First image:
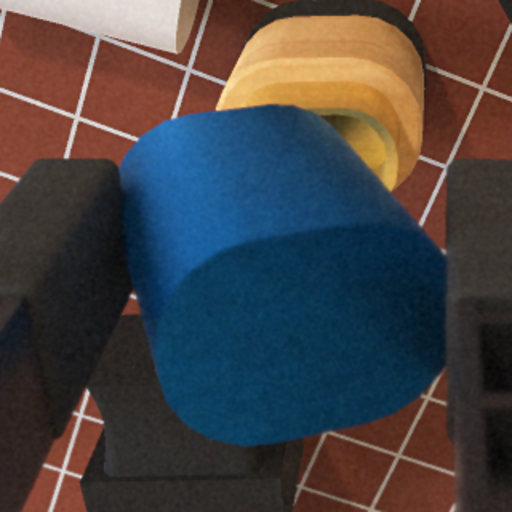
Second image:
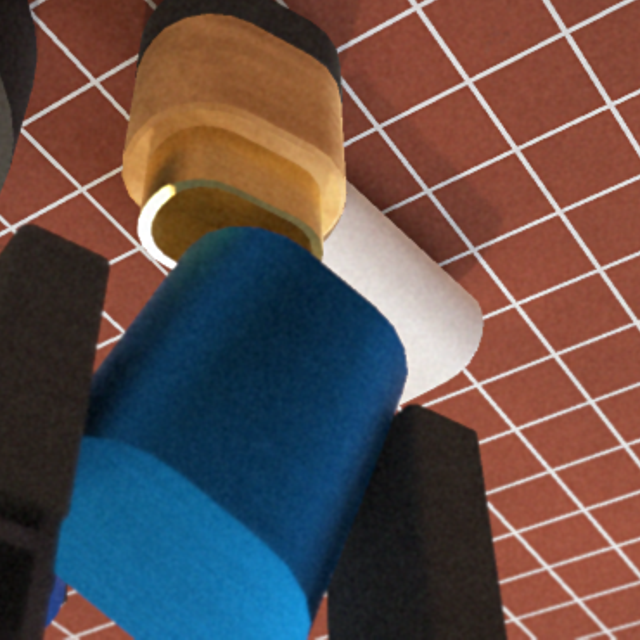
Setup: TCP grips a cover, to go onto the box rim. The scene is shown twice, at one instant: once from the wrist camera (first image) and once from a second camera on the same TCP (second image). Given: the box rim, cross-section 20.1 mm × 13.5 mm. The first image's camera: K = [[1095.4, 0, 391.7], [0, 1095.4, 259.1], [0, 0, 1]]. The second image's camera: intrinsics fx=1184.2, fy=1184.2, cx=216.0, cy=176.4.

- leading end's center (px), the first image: x=236, y=194
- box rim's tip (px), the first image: x=310, y=163
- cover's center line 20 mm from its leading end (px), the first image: x=279, y=273
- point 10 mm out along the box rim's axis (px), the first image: x=301, y=201
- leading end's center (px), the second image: x=286, y=330
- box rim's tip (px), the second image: x=231, y=242
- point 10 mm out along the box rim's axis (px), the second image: x=227, y=311
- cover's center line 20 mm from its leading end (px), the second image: x=214, y=460
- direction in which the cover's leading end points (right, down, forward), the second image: [0.37, -0.47, 0.80]
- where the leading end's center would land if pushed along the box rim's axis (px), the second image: x=286, y=270
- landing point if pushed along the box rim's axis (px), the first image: x=249, y=162

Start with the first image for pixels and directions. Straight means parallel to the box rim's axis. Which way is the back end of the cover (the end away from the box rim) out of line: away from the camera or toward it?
Toward it

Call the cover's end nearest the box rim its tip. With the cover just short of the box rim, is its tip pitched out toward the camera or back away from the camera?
Back away from the camera

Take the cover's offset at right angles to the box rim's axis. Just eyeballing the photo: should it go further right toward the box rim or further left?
It should go further right.

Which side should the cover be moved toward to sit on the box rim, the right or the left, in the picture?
right

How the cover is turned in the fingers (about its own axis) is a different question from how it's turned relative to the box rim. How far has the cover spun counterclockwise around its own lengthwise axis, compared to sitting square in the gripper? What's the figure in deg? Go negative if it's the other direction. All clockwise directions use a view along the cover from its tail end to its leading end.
0

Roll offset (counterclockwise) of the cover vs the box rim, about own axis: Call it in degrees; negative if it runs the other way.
-1
